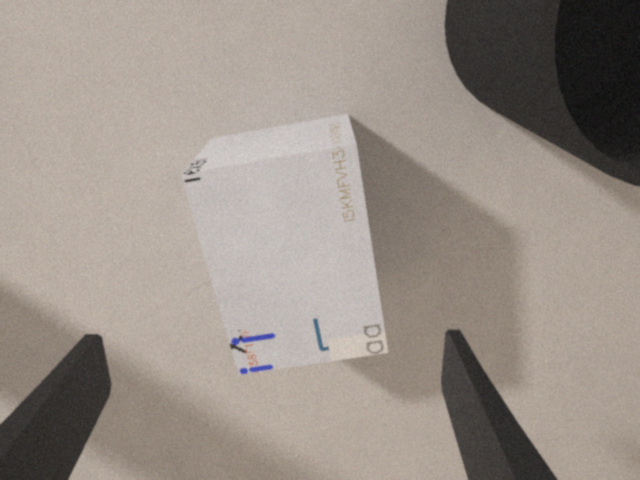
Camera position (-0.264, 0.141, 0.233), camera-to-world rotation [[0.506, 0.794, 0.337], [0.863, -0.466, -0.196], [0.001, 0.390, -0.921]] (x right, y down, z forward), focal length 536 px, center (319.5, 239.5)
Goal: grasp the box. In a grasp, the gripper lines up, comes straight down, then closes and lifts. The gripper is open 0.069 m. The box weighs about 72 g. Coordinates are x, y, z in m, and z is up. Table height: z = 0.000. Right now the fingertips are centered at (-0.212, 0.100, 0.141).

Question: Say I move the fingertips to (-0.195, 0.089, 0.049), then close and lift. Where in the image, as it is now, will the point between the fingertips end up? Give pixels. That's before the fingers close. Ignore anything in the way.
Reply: (294, 260)

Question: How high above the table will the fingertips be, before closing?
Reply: 0.049 m

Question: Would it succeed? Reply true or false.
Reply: true

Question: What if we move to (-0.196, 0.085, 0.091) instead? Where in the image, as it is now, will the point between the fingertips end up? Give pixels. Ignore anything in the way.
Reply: (274, 319)

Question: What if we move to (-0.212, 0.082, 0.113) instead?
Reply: (224, 322)

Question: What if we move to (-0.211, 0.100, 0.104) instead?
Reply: (287, 280)

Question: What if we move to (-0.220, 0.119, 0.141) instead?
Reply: (337, 288)
